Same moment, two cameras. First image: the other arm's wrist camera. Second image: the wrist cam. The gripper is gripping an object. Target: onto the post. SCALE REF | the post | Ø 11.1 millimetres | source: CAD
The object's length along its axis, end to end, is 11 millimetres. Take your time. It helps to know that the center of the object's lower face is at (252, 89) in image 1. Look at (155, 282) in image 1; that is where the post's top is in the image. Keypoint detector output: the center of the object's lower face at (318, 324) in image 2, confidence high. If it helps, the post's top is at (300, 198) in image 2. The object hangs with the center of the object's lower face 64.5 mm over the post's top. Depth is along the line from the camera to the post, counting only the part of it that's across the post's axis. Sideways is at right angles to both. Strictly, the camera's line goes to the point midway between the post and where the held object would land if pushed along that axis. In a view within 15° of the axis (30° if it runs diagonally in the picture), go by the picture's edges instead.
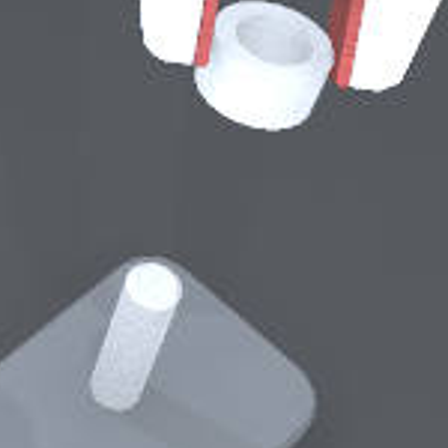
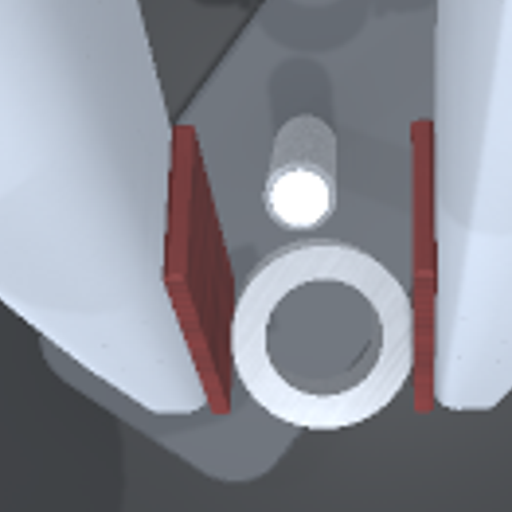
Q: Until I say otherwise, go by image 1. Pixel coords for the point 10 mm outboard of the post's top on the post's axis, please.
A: (165, 256)

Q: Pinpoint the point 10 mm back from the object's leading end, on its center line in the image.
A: (272, 44)

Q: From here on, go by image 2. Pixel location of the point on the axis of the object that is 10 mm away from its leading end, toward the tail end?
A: (323, 336)

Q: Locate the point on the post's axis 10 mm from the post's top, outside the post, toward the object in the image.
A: (298, 212)

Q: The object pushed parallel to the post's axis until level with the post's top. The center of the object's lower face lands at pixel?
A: (323, 200)

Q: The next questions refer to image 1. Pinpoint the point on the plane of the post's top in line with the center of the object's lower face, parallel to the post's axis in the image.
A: (172, 288)

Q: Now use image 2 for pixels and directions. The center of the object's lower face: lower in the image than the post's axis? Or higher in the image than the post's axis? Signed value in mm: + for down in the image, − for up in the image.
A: 0.5

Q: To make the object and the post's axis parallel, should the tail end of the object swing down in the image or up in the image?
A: Down

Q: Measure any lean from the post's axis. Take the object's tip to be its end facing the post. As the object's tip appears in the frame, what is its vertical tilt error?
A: Tip tilted down
